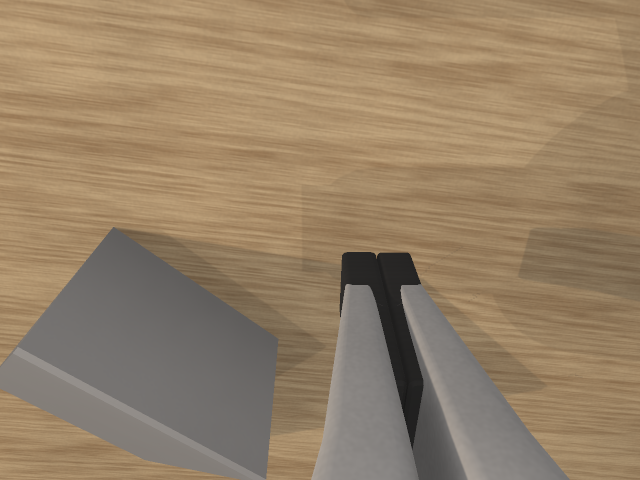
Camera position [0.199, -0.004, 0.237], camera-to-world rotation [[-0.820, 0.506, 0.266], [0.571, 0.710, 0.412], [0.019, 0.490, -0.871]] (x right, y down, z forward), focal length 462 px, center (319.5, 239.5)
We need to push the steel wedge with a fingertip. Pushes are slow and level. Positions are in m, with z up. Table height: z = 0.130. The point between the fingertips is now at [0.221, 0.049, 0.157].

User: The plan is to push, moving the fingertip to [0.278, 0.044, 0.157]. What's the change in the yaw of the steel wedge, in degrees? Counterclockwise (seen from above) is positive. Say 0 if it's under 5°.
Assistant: 0

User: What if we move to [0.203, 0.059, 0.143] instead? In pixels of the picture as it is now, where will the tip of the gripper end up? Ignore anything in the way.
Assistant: [451, 239]

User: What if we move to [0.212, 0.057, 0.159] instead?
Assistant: [427, 294]
